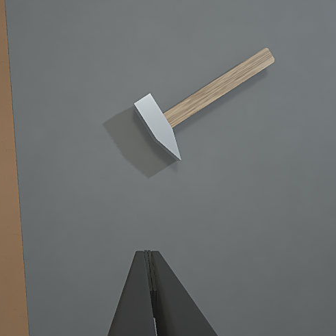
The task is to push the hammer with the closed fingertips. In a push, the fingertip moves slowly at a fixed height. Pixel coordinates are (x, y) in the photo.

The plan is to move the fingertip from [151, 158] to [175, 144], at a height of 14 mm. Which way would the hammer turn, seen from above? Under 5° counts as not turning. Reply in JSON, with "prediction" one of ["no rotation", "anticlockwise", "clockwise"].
{"prediction": "anticlockwise"}
